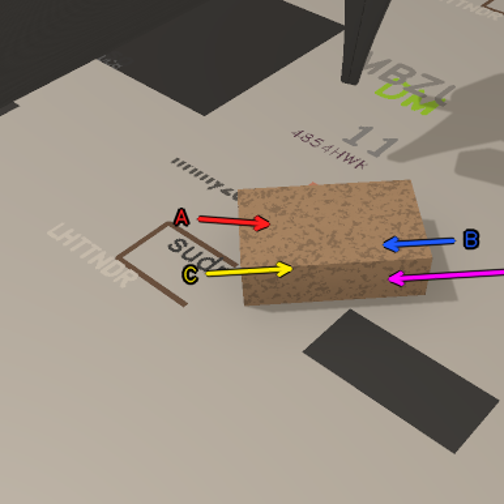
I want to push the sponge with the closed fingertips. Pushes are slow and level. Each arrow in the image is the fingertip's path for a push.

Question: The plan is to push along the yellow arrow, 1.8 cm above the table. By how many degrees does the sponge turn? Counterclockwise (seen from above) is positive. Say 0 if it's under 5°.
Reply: 14
